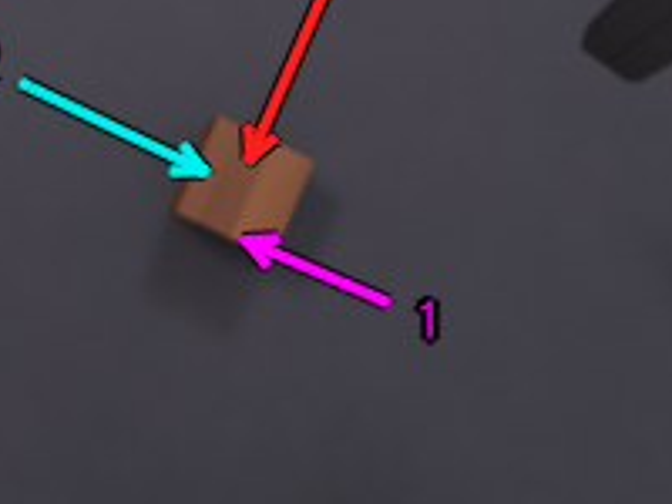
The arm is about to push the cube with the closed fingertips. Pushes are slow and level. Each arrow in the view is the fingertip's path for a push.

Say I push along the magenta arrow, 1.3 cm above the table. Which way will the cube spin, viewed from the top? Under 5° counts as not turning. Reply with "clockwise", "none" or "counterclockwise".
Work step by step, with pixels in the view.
The push goes from (386, 302) to (246, 240).
In the view, it goes mostly left.
The center of mass is at (238, 186).
The push's line passes below the center of mass.
Pushing left, below the center of mass, turns it clockwise.
Answer: clockwise
